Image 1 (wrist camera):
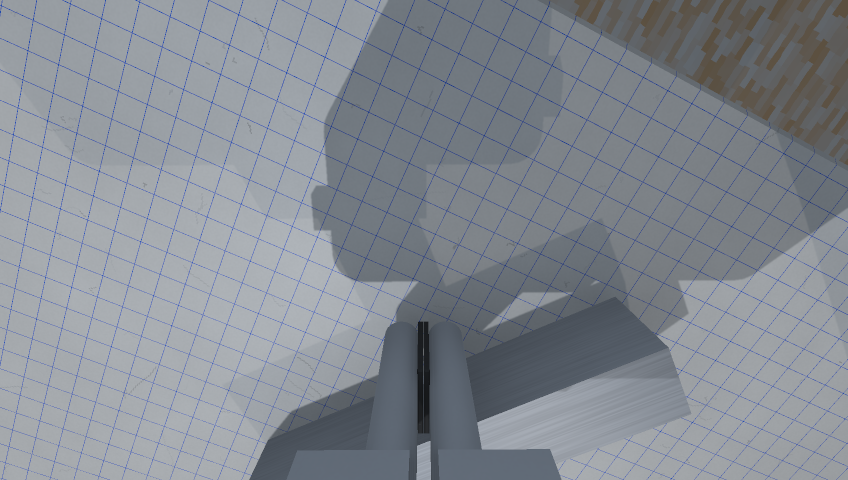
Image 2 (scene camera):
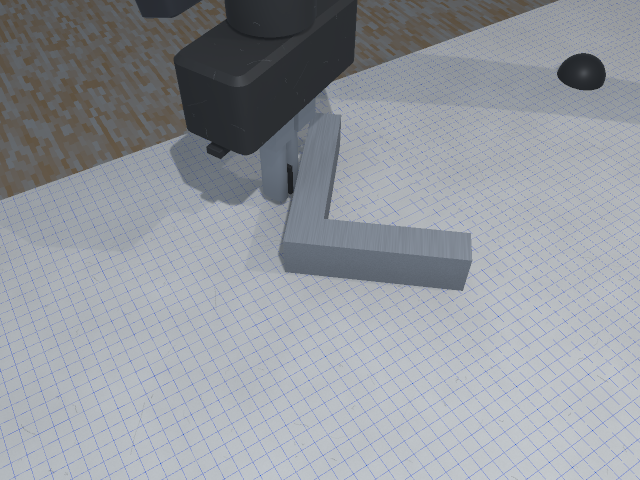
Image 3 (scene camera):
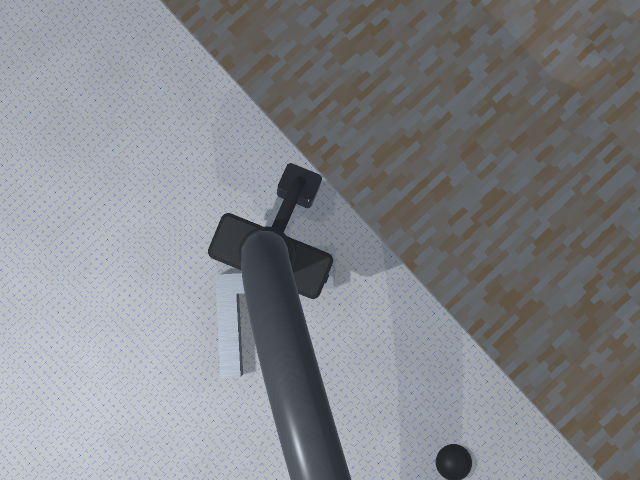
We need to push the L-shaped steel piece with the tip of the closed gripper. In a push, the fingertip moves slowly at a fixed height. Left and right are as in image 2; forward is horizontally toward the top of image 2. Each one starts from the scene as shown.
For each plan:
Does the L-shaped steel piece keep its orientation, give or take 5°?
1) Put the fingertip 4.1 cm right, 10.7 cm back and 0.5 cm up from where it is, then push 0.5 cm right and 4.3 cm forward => Yes.
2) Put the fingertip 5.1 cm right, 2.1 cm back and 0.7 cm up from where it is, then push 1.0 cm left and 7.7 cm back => Yes.
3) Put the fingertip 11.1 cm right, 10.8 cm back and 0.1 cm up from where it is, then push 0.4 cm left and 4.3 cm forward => No.
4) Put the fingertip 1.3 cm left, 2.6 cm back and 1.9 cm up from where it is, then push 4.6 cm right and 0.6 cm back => Yes.
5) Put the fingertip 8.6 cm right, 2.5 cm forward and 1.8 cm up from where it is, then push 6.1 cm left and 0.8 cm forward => No.
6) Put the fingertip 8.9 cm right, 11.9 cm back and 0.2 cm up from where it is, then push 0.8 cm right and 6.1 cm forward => No.
